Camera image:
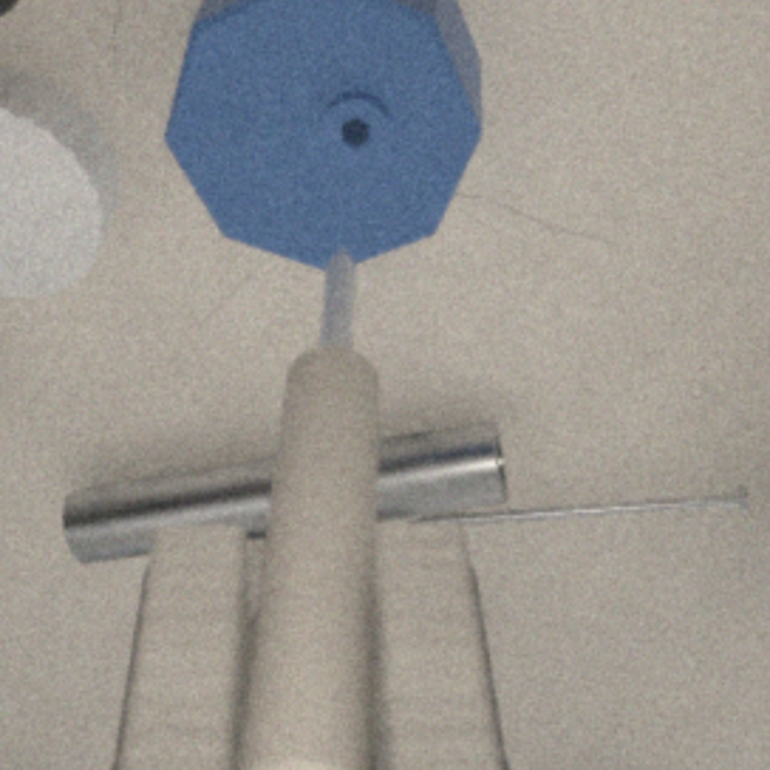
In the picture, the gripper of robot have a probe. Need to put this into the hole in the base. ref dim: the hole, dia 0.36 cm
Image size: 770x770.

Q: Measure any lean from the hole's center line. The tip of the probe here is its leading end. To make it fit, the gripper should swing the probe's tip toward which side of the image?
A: Right

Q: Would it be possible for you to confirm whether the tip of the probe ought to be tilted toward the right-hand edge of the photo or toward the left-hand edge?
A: It ought to be tilted toward the right-hand edge.

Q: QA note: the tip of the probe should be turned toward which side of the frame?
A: Right

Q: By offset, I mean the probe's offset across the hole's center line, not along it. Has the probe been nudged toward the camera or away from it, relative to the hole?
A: Away from it

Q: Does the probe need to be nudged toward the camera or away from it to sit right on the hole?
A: Toward it

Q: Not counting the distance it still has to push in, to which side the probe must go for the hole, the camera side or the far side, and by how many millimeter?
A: To the camera side, 2.5 mm.

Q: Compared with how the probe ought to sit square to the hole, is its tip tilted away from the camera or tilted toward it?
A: Away from the camera

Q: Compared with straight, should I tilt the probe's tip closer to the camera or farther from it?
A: Closer to the camera.

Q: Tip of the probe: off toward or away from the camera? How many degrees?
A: Away, 3.5°
